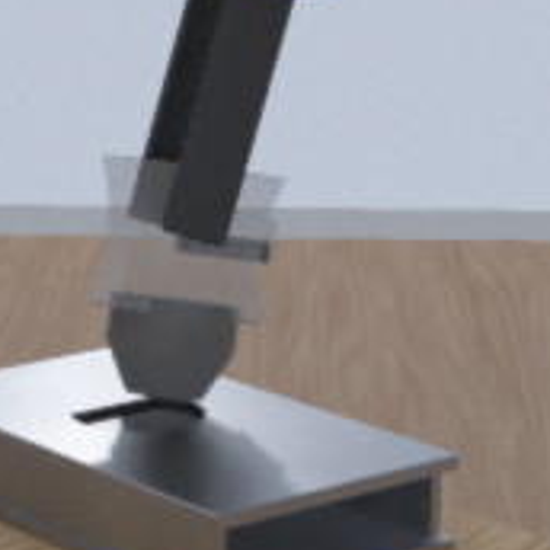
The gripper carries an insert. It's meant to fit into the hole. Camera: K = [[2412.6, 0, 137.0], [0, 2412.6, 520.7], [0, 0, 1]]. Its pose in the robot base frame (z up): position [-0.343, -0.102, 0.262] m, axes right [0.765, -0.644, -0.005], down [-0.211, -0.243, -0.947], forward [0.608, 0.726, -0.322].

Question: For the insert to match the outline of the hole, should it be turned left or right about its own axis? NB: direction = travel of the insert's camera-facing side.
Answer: Right
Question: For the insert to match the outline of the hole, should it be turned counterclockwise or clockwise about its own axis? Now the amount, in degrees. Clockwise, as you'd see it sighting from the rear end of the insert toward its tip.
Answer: 19.1° counterclockwise
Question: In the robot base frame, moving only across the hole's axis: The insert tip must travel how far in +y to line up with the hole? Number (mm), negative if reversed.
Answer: 4.0
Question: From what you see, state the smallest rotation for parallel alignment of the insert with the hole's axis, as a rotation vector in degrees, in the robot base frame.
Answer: [3, -13, 0]
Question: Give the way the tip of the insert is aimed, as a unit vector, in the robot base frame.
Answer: [-0.22, -0.06, -0.97]
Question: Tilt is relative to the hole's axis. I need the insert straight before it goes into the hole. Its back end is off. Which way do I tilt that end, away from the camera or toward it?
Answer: Toward the camera.
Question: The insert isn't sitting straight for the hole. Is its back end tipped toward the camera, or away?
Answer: Away
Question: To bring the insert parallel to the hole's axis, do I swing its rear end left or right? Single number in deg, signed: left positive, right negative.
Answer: 7.7
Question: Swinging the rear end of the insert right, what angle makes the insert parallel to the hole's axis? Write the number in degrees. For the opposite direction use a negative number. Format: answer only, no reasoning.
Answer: -7.7
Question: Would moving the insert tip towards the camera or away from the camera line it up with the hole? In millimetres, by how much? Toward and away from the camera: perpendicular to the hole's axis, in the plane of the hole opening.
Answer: Can't tell exactly from this view: probably between 2.0 mm towards and 10.0 mm away. I'd look again from closer, or from another side.
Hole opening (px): [138, 412]
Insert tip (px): [163, 395]
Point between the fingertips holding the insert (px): [174, 232]
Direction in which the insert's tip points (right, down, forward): [-0.13, 0.98, 0.14]
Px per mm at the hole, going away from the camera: 1.1
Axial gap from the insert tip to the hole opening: 4.4 mm
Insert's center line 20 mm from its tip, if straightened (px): [163, 316]
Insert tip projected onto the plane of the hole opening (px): [163, 412]
